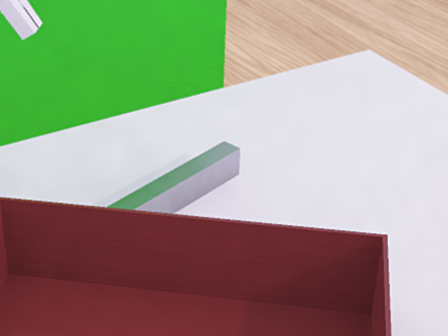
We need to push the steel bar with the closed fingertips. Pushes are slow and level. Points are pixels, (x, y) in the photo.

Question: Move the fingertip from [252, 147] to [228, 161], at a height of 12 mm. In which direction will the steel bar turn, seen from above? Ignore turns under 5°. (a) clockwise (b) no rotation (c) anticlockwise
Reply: b
